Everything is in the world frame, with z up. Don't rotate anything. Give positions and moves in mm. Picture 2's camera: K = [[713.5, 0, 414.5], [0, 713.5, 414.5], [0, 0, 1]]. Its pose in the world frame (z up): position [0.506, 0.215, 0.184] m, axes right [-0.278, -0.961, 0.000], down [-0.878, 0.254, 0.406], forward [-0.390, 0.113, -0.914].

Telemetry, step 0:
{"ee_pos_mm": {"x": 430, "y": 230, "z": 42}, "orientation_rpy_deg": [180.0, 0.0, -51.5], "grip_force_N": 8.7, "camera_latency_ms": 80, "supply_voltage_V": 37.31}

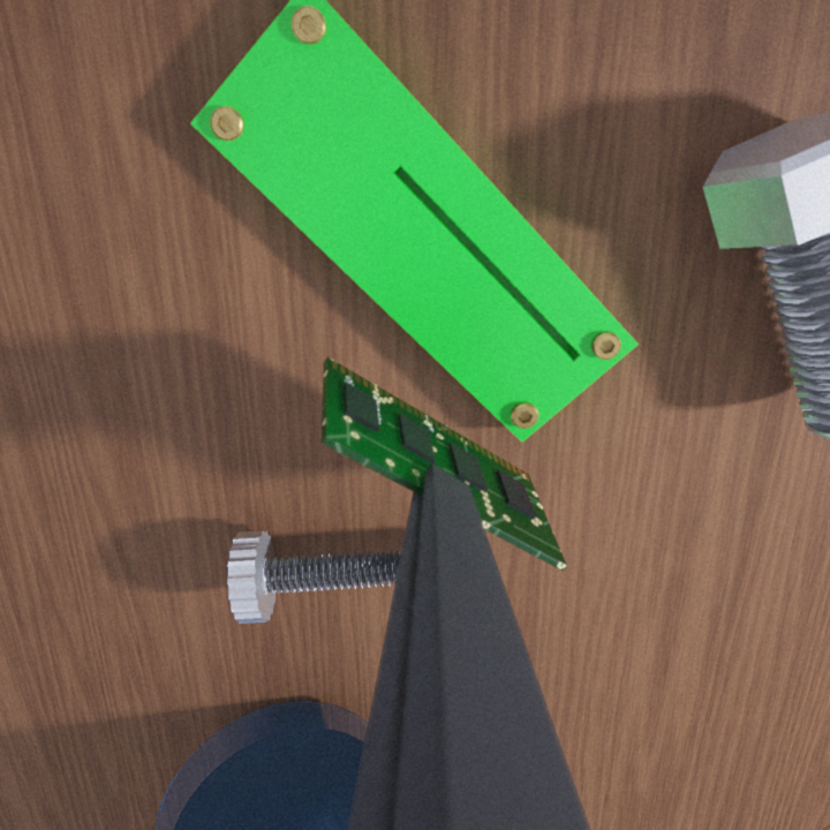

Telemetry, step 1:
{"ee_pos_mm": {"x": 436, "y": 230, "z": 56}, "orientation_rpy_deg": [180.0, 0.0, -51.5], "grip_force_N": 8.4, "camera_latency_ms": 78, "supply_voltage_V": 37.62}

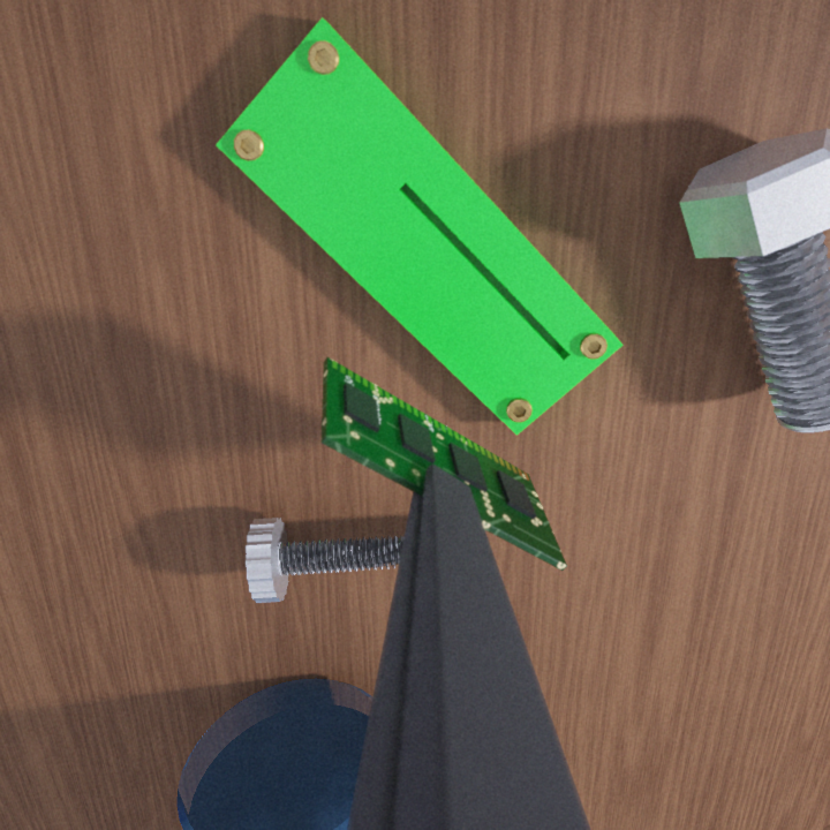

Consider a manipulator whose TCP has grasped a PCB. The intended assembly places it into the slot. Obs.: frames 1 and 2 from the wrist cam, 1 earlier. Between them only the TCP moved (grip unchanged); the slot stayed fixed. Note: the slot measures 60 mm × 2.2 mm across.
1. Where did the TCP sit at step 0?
{"x": 430, "y": 230, "z": 42}
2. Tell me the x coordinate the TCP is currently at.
436 mm
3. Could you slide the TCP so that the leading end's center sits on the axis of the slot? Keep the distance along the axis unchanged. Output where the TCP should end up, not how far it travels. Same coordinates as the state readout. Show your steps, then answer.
Now at {"x": 436, "y": 230, "z": 56}
Move by {"x": 25, "y": -22, "z": 0}
x: 436 + 25 = 461
y: 230 - 22 = 208
z: 56 + 0 = 56
Final answer: {"x": 461, "y": 208, "z": 56}
